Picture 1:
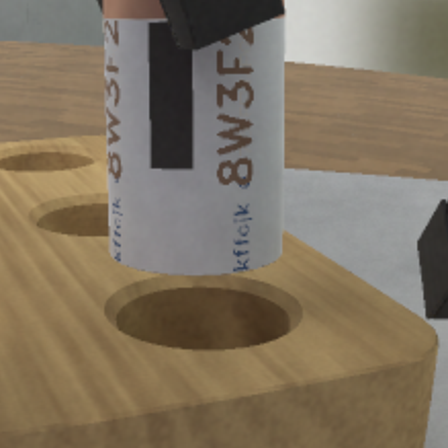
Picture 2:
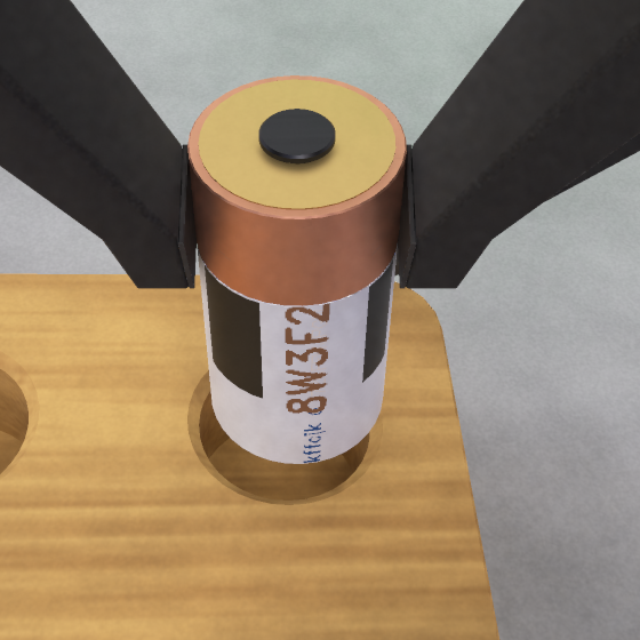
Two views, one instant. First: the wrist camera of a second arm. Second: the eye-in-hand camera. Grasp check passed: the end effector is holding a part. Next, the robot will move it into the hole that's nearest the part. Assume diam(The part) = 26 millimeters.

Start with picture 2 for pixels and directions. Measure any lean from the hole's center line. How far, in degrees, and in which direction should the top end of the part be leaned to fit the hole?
4° to the right

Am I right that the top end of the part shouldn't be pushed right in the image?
No

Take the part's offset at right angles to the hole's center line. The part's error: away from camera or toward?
Toward the camera.

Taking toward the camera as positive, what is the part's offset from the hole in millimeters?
2 mm

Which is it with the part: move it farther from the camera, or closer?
Move it farther from the camera, 2 mm.

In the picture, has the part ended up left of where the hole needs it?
No

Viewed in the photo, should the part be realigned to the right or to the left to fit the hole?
Left
